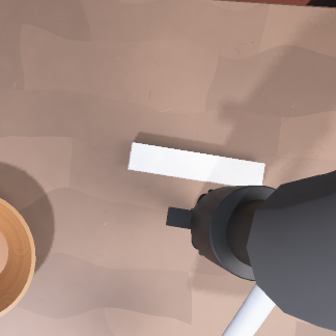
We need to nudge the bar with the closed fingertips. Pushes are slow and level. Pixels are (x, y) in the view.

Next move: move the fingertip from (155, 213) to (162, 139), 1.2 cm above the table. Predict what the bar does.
It slides, and turns clockwise by about 30° (seen from above).

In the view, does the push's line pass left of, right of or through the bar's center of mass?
Left of it

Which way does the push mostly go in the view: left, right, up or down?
up
